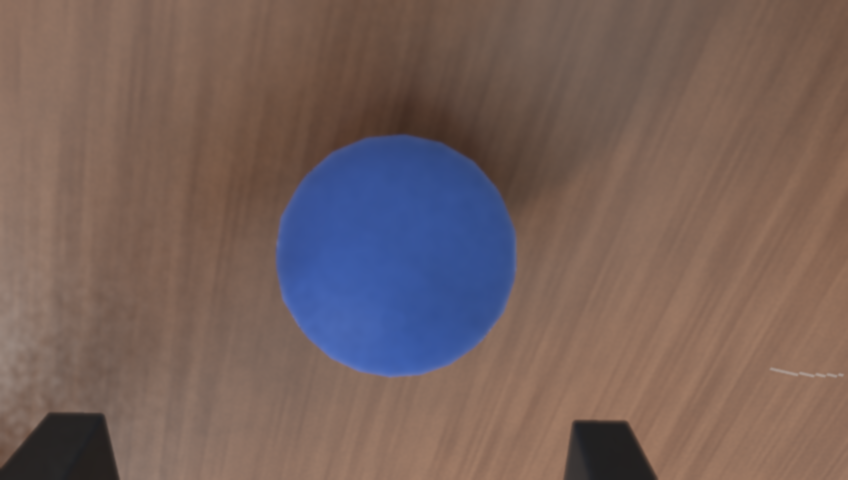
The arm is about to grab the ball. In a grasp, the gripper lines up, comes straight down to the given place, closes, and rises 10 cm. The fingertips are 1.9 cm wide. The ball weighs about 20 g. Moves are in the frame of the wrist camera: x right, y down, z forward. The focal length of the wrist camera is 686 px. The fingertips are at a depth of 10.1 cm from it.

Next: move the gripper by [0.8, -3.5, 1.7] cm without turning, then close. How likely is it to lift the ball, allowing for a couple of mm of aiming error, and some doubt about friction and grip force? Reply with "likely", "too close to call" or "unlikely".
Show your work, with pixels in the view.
Open fingertips: [204, 224] and [589, 232]
Their height above the table: 1.5 cm
Way in: clear.
The fingers overlap it by 2.4 cm from their tips.
Width at the pads: 3.9 cm
Once gripped, the pads press on it head-on.
Weight: about 20 g
Center of mass: [397, 255], 0.3 cm horizontally from the middle of where it's gripped
The pads can hold that.
Answer: likely

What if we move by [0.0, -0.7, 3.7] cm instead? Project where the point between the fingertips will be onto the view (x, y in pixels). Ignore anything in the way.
[363, 373]

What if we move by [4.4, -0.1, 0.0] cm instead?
[640, 462]
